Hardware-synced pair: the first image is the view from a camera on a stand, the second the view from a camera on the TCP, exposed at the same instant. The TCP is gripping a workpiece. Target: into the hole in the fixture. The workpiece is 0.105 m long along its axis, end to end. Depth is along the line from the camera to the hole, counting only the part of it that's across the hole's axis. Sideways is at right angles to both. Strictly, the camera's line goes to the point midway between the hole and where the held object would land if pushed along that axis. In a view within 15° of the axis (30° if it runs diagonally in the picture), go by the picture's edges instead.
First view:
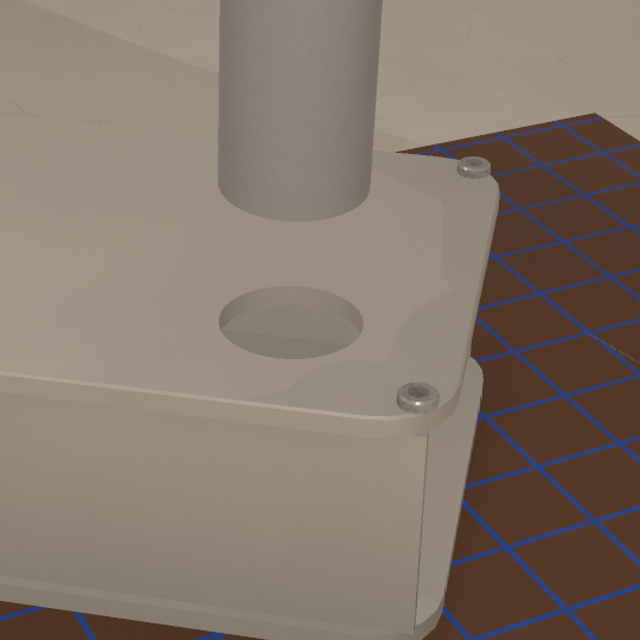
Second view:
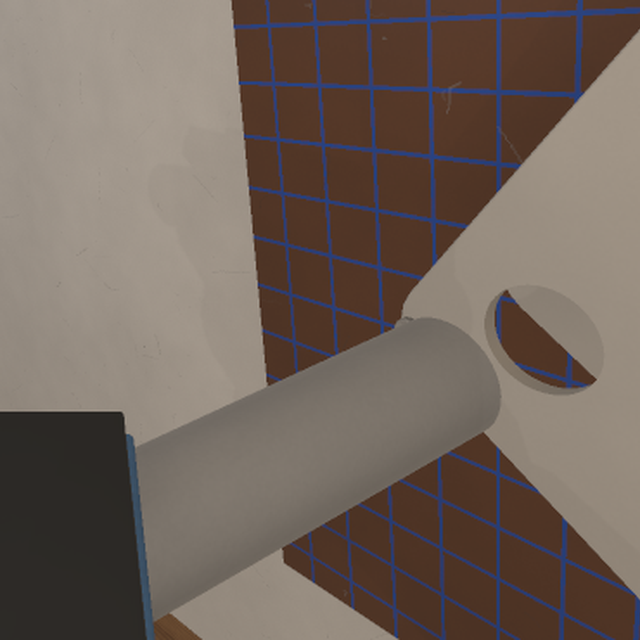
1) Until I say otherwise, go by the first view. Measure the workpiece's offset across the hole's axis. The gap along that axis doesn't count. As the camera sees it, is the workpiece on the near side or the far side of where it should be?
the near side

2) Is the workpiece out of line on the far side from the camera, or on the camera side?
On the camera side, 4.0 mm.

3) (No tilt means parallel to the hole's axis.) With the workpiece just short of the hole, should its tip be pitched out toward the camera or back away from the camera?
Out toward the camera
